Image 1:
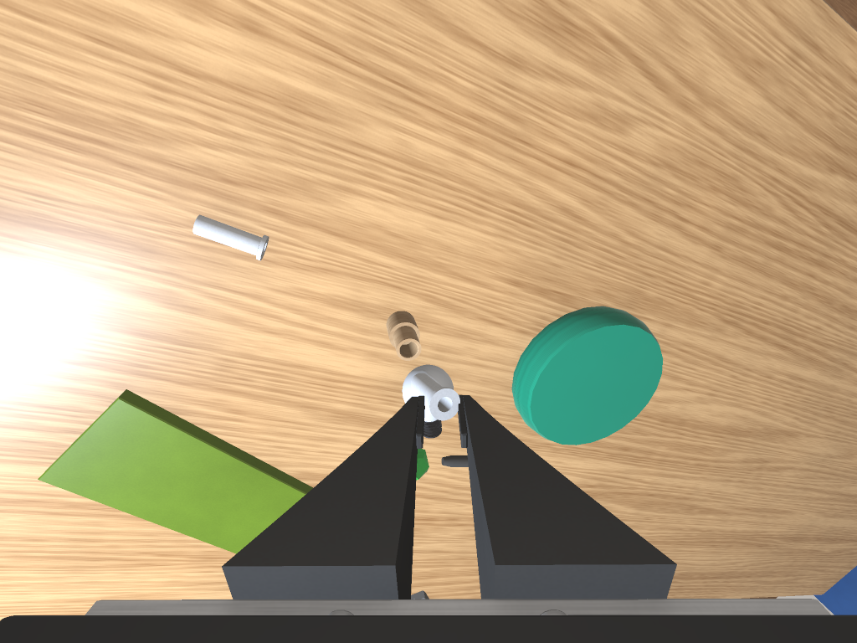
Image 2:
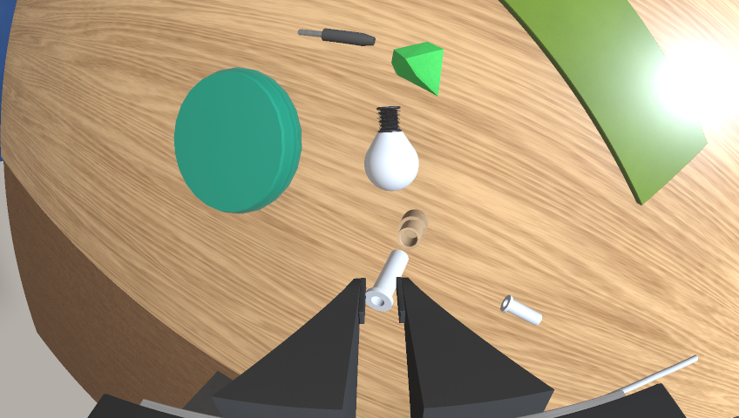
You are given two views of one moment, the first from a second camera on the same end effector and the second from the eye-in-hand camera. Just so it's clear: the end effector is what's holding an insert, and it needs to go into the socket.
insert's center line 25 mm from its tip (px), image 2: (380, 295)
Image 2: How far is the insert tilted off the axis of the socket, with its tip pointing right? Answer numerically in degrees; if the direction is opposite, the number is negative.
2
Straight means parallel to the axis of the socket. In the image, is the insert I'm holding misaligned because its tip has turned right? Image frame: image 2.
Yes
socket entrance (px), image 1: (409, 349)
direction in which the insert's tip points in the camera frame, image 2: [0.37, -0.52, 0.77]
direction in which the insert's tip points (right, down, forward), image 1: [-0.33, -0.11, 0.94]
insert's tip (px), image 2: (399, 257)
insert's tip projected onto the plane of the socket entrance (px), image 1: (410, 351)
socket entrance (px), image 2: (408, 238)
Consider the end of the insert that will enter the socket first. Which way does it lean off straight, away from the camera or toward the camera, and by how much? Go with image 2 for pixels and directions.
Toward the camera, 19°
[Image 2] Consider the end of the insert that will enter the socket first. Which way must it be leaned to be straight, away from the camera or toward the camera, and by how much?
Away from the camera, 19°
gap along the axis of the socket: 27.6 mm
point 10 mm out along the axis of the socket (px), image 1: (412, 360)
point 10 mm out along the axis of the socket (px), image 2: (406, 245)
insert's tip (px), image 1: (420, 382)
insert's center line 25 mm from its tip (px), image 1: (441, 401)
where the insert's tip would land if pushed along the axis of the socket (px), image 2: (407, 237)
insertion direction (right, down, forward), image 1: [-0.21, -0.42, 0.88]
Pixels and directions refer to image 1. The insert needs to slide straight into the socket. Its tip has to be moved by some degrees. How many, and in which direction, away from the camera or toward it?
15 degrees, toward the camera.
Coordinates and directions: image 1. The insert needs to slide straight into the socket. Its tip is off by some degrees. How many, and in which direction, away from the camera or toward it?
15 degrees, away from the camera.
